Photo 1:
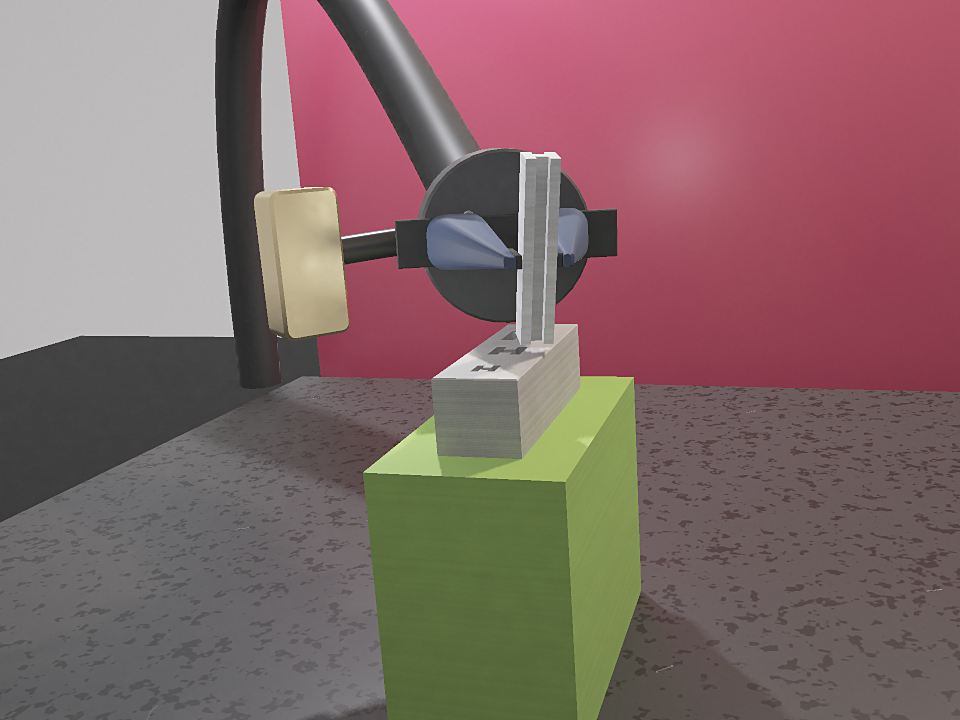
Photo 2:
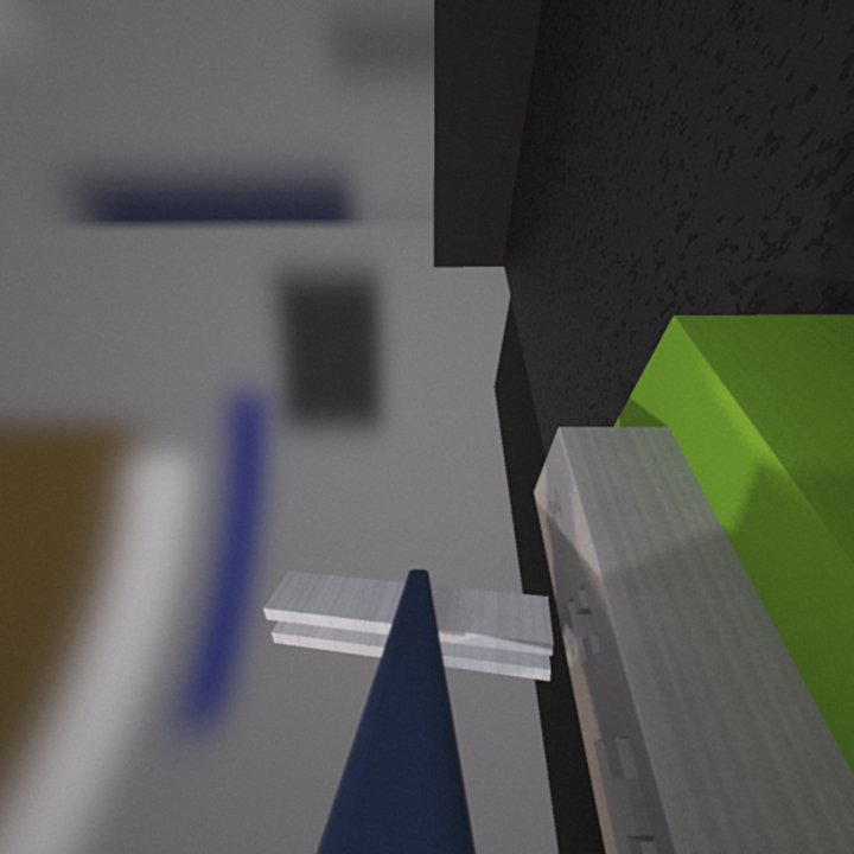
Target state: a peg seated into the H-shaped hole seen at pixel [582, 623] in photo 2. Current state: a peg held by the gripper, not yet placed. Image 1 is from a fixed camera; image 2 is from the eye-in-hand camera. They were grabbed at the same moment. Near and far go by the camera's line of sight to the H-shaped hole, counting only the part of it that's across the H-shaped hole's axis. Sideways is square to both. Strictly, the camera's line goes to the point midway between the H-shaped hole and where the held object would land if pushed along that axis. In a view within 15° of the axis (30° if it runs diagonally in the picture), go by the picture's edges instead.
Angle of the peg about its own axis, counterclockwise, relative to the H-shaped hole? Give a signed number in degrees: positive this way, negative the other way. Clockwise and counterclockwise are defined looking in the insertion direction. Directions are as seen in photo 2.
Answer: 24
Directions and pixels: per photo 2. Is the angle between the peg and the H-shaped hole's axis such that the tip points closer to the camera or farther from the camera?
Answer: Closer
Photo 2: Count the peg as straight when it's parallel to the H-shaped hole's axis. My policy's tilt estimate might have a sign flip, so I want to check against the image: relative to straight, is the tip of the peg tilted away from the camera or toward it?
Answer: The tip is tilted toward the camera.
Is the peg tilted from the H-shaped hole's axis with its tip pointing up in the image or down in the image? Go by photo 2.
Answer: Down
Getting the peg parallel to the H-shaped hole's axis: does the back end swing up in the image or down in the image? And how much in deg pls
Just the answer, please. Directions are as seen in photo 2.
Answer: 6° down
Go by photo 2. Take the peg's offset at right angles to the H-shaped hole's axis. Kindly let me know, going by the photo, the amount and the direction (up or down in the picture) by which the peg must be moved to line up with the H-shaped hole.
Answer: Up, 2.8 mm
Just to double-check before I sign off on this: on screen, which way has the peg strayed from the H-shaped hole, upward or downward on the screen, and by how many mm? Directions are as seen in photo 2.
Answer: Downward, 2.8 mm
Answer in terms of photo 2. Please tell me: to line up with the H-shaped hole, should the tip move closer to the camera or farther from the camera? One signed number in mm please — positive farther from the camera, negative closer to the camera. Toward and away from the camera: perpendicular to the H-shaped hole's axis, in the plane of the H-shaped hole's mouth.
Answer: -10.6
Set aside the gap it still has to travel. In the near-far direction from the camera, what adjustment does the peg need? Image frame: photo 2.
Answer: Move it nearer the camera.
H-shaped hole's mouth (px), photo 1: (507, 350)
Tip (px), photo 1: (534, 338)
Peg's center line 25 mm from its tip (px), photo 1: (536, 276)
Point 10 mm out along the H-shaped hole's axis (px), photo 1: (506, 325)
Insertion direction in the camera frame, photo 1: [0.07, 0.97, 0.22]
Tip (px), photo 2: (548, 637)
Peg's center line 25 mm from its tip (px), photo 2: (445, 625)
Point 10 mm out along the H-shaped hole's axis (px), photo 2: (536, 623)
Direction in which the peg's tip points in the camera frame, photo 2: [0.98, 0.02, -0.19]
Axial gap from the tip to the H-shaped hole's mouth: 4.9 mm
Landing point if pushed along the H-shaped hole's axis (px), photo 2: (569, 637)
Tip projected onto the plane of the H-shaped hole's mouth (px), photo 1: (535, 350)
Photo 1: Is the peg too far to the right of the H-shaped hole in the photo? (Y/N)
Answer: Y
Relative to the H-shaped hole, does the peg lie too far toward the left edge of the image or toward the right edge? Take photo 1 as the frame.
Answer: It lies too far toward the right edge.
